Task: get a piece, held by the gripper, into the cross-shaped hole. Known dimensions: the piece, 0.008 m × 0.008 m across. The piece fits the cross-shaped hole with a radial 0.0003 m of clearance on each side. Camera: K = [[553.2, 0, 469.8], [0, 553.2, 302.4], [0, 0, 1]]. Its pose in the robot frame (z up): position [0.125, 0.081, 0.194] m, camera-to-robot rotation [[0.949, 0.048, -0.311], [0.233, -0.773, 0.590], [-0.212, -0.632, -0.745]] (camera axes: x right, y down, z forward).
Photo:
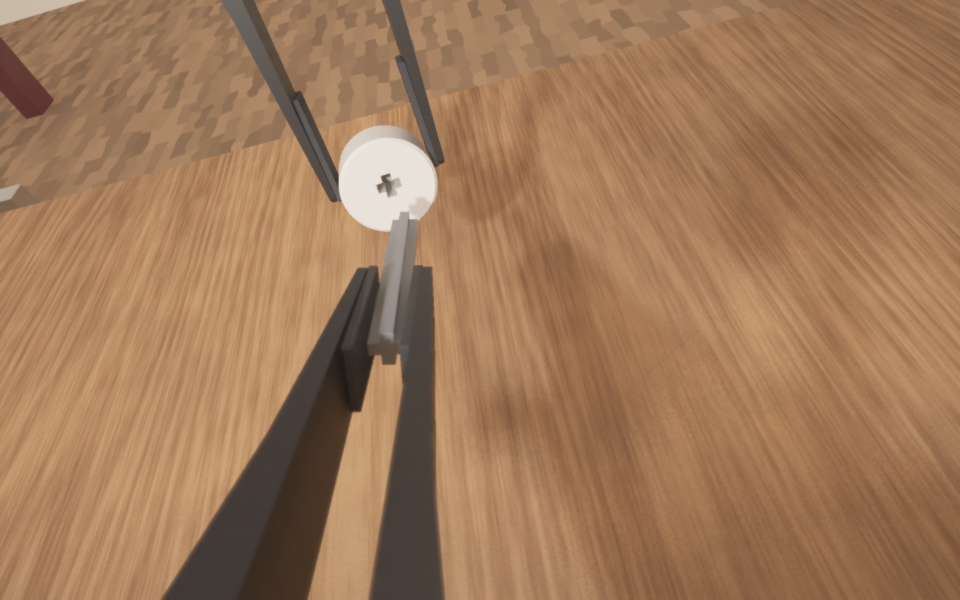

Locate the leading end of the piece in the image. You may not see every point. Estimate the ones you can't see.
(405, 223)
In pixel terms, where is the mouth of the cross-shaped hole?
(389, 185)
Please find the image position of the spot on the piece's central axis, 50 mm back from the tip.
(394, 297)
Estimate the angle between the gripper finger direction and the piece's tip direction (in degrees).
2°
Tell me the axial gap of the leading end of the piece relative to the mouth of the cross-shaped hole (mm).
23.4 mm
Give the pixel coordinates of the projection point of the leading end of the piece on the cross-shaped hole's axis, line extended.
(395, 212)
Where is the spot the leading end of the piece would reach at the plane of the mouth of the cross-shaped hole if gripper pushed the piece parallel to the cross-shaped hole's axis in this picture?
(398, 196)
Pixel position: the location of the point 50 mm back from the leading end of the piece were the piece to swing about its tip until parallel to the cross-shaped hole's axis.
(426, 307)
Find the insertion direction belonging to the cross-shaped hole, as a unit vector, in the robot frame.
[-0.47, 0.85, -0.23]
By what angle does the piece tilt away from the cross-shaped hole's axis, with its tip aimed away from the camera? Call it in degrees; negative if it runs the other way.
+5
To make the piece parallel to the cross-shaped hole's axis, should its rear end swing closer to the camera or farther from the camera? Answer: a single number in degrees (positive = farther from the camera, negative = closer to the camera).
+5
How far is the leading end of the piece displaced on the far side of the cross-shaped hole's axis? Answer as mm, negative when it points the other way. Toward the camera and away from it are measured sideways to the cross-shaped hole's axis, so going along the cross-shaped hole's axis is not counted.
+4.4
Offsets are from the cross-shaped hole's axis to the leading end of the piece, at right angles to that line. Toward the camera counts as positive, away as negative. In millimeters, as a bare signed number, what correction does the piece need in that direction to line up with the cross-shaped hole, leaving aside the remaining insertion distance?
4.4
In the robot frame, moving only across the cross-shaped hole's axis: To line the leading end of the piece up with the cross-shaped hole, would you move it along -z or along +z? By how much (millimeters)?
+z, 4.6 mm
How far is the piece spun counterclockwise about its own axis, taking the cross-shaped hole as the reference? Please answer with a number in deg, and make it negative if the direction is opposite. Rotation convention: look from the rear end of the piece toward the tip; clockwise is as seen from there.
-14
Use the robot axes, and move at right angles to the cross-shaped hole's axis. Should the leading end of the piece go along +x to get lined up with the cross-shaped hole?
No
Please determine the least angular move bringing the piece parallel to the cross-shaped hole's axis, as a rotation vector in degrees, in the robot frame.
[4, 4, 7]
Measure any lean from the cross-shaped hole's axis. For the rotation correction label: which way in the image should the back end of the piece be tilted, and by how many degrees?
Right, 8°
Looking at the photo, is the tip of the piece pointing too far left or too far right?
It's pointing too far right.
